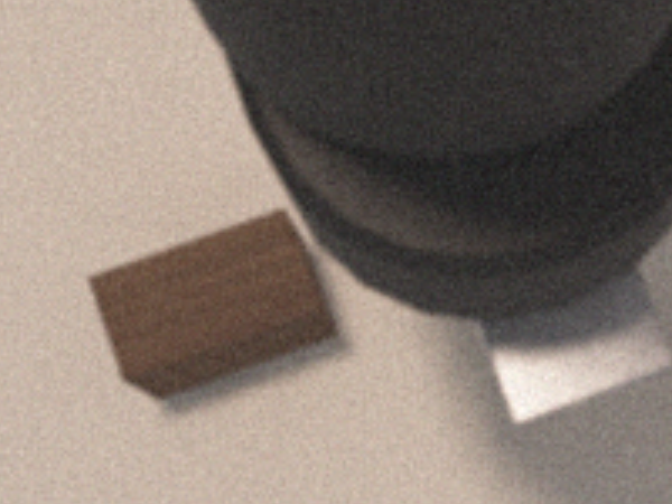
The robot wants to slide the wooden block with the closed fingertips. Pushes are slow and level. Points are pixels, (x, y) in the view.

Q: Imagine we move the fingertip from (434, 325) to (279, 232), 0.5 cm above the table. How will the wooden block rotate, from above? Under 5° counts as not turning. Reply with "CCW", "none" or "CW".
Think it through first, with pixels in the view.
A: In the view, it goes mostly left.
The center of mass is at (218, 307). Projected to the push's height, it's at (227, 316).
The push's line passes above the center of mass.
Pushing left, above the center of mass, turns it counterclockwise.
Answer: CCW
